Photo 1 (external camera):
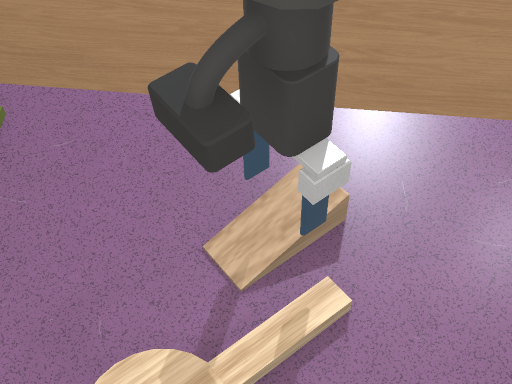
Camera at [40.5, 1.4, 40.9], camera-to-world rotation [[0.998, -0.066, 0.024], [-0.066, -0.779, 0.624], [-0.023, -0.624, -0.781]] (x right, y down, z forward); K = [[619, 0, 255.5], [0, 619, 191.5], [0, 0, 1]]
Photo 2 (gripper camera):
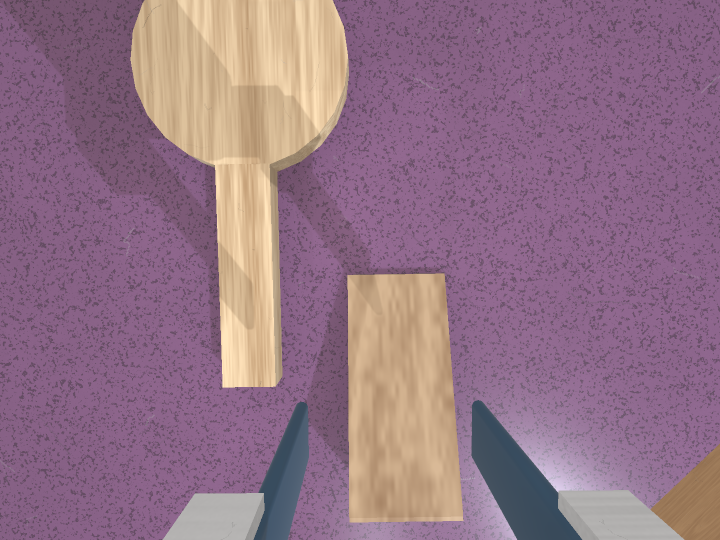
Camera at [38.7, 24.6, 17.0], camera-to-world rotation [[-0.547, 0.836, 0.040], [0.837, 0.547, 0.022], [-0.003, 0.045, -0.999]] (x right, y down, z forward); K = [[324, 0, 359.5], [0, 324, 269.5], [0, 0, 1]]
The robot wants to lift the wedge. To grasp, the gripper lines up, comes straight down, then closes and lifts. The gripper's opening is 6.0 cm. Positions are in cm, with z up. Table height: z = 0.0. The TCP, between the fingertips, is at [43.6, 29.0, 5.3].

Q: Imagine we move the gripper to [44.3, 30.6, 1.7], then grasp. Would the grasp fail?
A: No.

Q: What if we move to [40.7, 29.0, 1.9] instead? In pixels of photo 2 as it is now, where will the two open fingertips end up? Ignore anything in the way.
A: [353, 341] and [481, 340]
